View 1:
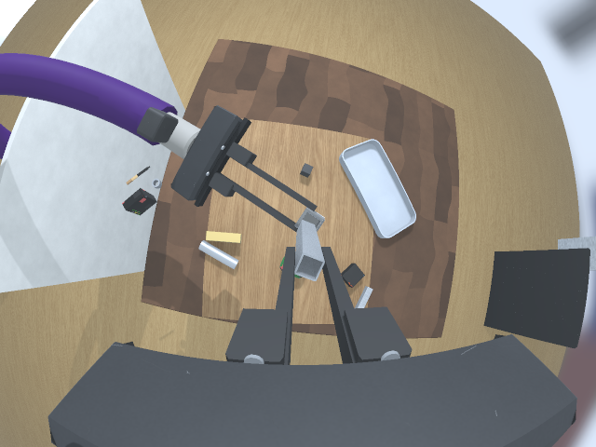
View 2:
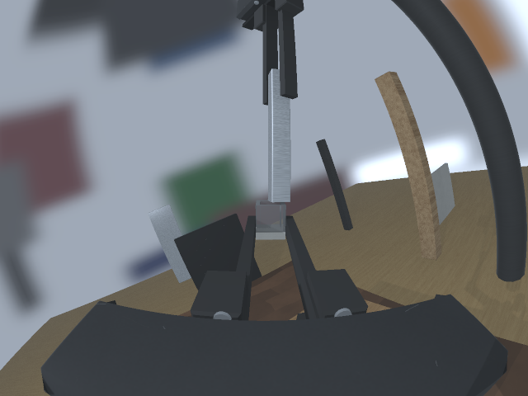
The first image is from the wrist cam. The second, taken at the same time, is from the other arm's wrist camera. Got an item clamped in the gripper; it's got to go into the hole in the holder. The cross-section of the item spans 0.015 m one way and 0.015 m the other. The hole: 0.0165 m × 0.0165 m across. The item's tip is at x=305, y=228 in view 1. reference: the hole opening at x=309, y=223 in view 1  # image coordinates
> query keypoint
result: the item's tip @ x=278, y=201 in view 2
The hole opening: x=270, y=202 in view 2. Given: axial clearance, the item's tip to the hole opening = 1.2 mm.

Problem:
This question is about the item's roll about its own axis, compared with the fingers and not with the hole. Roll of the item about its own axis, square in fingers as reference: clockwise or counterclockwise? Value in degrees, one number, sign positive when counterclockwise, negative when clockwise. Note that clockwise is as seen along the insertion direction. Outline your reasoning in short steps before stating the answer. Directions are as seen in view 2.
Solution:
Across its tip, its midline runs from x=269, y=201 to x=287, y=201
Square in the fingers, that would run from x=271, y=201 to x=286, y=200
So it's rolled about 22° clockwise
Answer: -22

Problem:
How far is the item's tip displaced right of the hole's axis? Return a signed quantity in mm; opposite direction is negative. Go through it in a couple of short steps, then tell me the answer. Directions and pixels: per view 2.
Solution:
Tip at x=278, y=201, hole at x=270, y=202
Gap along the axis ≈ 1.2 mm
Pushed straight in, it lands at x=278, y=202
Its miss has a component of 8.4 px right
Scale that way ≈ 1.25 px/mm
Offset = 8.4 / 1.25 = 6.7 mm
Answer: +6.7

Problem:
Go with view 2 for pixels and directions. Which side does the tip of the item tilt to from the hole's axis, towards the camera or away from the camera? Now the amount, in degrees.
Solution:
towards, 5°

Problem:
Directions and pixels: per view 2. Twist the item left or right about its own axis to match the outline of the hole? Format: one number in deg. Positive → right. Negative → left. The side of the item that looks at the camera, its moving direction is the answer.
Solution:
-11
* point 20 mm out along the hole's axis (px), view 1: x=308, y=226
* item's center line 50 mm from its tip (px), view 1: x=307, y=241
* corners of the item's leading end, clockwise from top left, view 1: x=301, y=219, x=315, y=224, x=309, y=237, x=296, y=232
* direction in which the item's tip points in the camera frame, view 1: [0.01, -0.24, 0.97]
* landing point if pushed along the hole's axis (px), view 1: x=305, y=228
